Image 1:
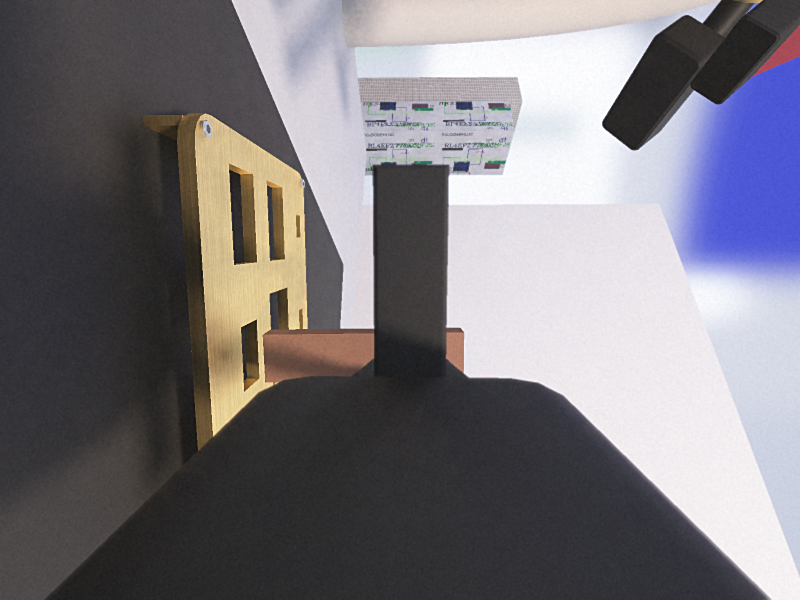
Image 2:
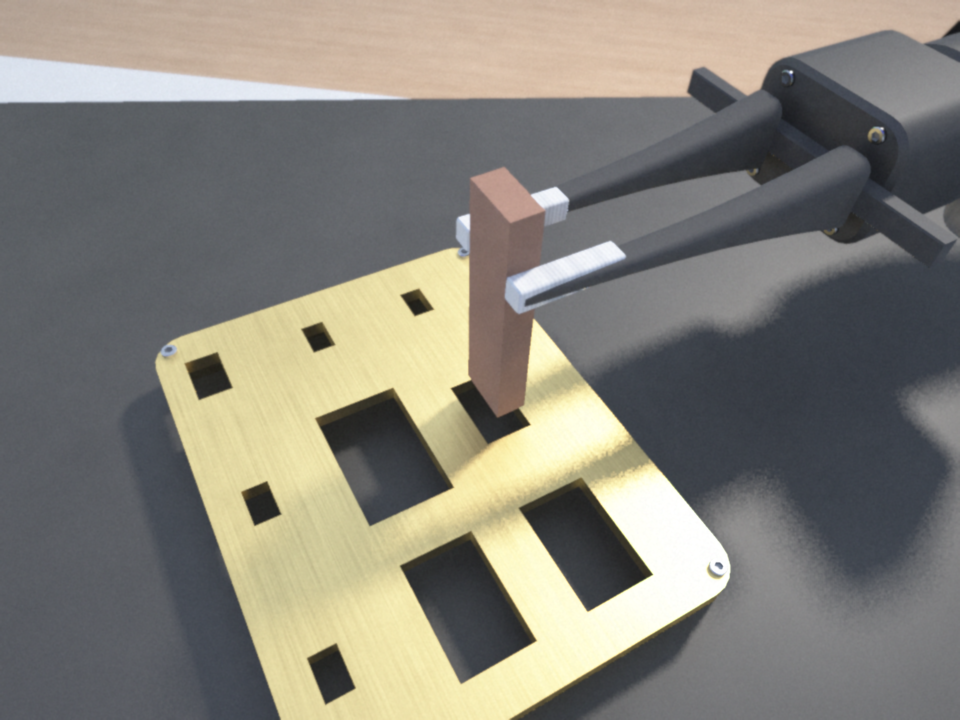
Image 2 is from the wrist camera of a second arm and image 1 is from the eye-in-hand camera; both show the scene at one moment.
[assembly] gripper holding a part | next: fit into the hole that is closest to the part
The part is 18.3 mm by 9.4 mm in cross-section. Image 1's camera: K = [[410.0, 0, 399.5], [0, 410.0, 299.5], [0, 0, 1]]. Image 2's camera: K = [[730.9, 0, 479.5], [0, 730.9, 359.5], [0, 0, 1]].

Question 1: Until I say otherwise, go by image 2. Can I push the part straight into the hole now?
Yes. It's lined up and straight, so guide it straight in.
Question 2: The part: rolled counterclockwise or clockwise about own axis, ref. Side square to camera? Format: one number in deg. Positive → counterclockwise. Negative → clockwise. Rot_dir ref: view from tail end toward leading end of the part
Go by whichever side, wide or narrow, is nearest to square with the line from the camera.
33
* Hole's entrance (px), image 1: (250, 354)
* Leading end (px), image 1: (267, 355)
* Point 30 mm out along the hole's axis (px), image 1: (327, 354)
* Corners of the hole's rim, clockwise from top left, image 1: (240, 327), (256, 319), (259, 378), (244, 391)
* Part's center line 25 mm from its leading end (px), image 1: (333, 354)
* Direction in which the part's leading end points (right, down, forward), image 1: [-1.00, 0.01, -0.01]
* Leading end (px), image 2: (495, 390)
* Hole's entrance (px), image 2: (490, 406)
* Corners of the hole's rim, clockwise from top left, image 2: (449, 388), (492, 371), (531, 425), (487, 444)
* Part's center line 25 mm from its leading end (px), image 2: (498, 336)
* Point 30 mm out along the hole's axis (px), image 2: (495, 341)
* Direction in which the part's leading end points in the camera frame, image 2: [-0.02, 0.64, 0.77]
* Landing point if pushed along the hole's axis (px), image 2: (494, 404)
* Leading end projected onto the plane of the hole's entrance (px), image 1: (249, 355)
